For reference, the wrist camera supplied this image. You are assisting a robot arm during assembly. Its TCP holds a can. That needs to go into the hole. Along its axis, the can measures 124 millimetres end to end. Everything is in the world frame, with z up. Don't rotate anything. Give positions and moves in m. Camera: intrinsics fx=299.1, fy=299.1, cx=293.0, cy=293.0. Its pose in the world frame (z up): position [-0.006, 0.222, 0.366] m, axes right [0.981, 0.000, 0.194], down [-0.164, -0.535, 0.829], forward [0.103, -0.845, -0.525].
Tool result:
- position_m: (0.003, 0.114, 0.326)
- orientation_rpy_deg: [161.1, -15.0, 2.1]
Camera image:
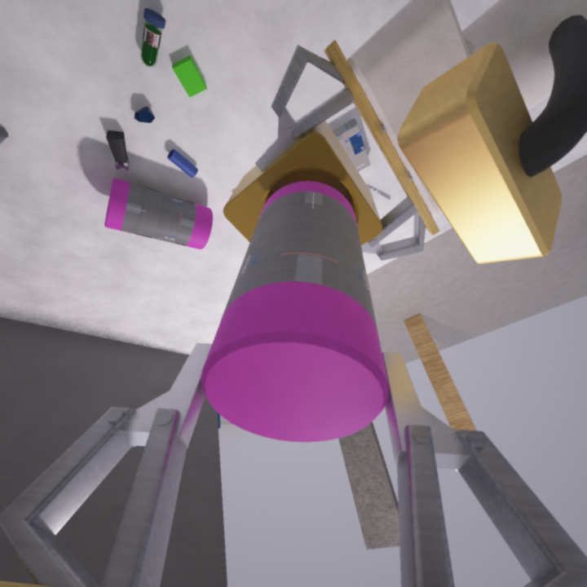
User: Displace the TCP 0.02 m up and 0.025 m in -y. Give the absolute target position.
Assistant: (0.003, 0.089, 0.346)
